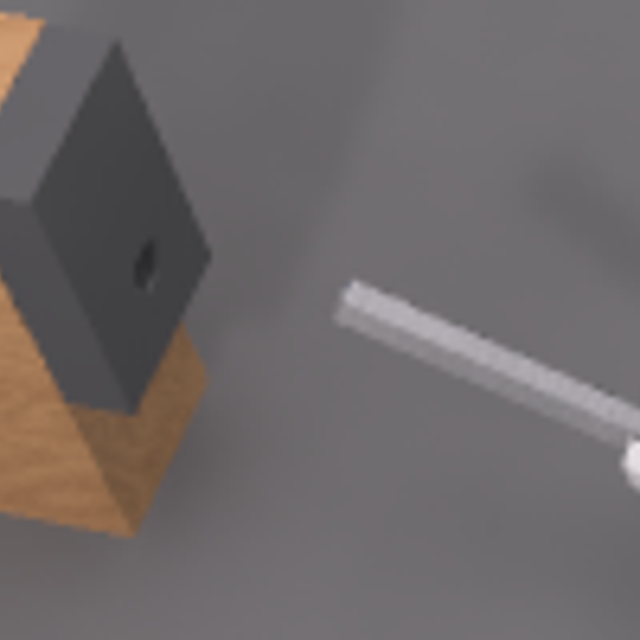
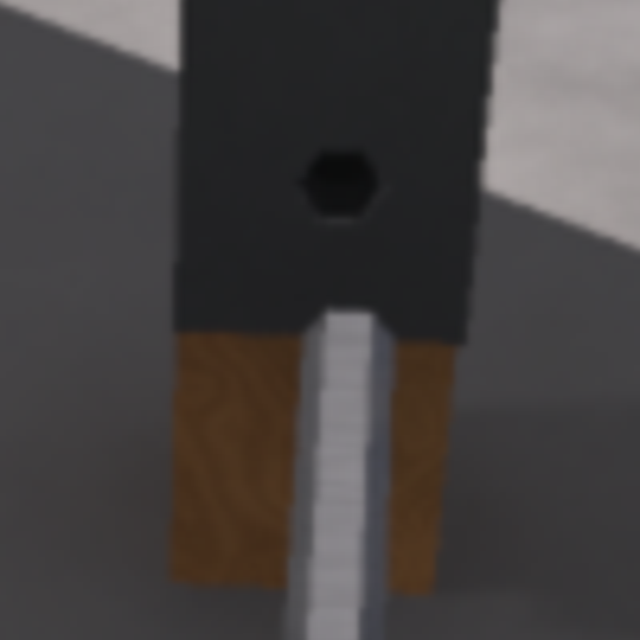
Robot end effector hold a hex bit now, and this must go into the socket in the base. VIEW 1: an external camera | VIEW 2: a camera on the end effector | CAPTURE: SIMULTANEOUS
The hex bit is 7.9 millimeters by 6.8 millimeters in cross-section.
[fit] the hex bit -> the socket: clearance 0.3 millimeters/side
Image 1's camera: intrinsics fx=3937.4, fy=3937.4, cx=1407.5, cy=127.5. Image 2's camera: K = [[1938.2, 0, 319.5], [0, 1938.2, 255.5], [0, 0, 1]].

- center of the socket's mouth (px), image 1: (148, 266)
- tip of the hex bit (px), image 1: (340, 297)
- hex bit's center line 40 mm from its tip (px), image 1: (577, 403)
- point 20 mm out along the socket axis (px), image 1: (267, 288)
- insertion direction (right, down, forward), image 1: [-0.98, -0.17, 0.13]
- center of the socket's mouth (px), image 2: (340, 187)
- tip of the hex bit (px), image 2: (348, 331)
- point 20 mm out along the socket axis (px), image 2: (342, 275)
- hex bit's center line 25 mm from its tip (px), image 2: (336, 583)
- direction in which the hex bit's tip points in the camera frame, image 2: [0.05, -0.79, 0.62]
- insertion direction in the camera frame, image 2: [0.00, -0.44, 0.90]
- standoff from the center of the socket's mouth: 32.0 mm
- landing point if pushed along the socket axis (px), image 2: (344, 182)
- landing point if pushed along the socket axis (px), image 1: (148, 262)
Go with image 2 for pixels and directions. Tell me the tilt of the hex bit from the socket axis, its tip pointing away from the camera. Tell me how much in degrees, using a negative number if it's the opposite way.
-25.4
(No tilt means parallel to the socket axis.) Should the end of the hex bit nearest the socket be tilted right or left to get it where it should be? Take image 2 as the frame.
left
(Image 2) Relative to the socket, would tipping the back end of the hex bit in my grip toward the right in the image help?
Yes
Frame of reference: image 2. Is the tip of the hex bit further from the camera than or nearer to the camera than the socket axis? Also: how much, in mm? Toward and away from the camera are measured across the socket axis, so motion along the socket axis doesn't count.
nearer, 0.5 mm
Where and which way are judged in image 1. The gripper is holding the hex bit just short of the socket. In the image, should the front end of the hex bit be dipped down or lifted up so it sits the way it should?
down
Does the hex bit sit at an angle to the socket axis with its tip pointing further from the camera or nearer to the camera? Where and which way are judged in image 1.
nearer
